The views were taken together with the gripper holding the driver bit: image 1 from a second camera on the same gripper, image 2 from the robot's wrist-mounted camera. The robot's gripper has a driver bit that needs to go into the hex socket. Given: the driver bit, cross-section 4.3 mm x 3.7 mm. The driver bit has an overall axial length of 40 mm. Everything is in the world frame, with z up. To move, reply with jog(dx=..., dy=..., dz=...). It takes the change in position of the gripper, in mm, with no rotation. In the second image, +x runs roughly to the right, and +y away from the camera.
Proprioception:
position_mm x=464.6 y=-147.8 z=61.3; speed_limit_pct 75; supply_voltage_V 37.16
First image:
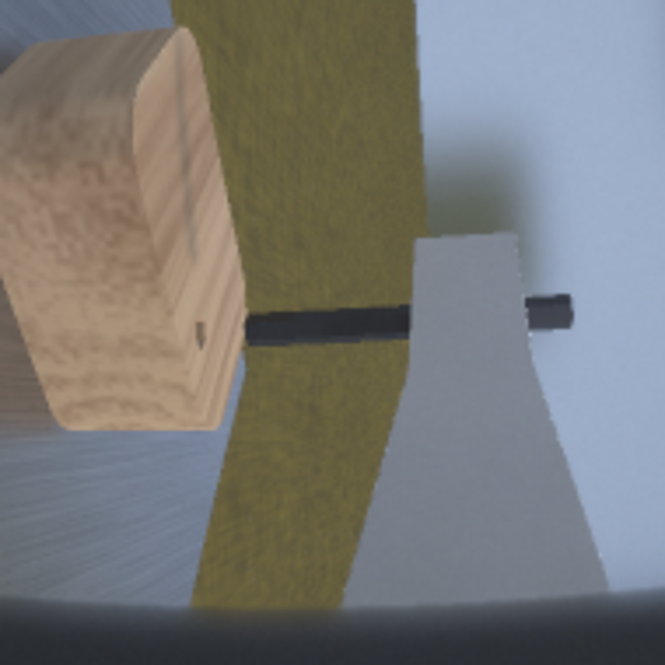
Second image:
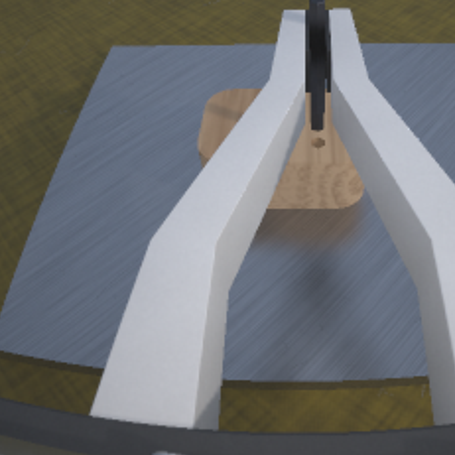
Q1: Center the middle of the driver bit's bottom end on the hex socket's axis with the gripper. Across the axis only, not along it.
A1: jog(dx=0.1, dy=0.0, dz=0.0)
